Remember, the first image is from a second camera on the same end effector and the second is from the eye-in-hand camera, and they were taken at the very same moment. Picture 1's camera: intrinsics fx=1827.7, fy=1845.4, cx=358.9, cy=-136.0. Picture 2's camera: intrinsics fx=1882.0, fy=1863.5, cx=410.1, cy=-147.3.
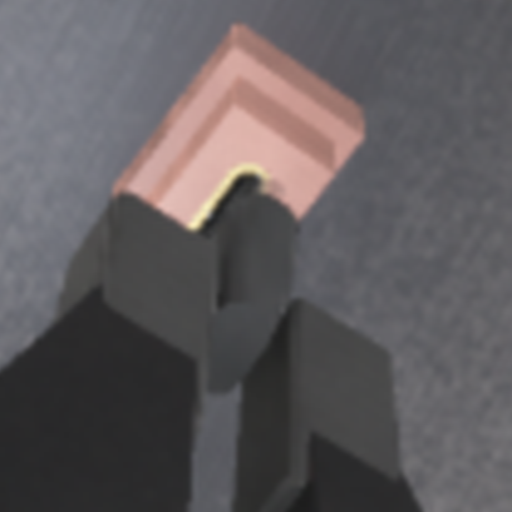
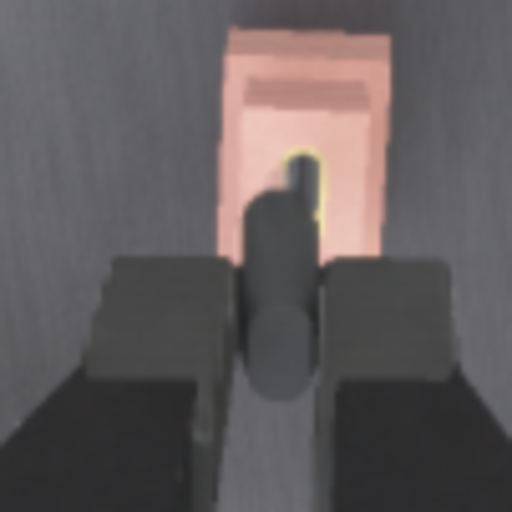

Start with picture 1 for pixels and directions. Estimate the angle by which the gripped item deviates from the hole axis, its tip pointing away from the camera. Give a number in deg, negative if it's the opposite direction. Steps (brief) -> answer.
Tip at [252, 216]
20 mm back along its center line: [233, 315]
If it were straight, that would be at [241, 320]
The difference has a component of 3.8 px nearer to the camera
At about 11.8 px/mm, that's 3.8 / 11.8 = 0.3 mm
Its tail end leans asin(0.3 / 20) = 1° that way, so its tip points further from the camera
Answer: 1
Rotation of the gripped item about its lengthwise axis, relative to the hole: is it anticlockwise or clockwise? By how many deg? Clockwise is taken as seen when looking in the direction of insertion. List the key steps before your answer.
Across its tip, its midline runs from [240, 208] to [264, 223]
Matched to the hole, that would run from [241, 208] to [263, 224]
So it's rolled about 2° anticlockwise
Answer: Anticlockwise, 2°
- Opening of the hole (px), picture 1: [229, 211]
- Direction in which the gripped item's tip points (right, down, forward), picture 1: [0.02, -0.20, 0.98]
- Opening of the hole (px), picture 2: [301, 200]
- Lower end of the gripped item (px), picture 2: [279, 211]
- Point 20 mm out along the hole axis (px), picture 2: [295, 305]
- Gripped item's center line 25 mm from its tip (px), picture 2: [280, 349]
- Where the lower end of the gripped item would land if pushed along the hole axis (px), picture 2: [279, 209]
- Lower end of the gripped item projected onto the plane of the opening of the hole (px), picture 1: [252, 214]
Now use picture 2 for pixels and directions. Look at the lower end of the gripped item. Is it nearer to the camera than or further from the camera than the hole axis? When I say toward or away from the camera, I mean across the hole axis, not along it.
Further
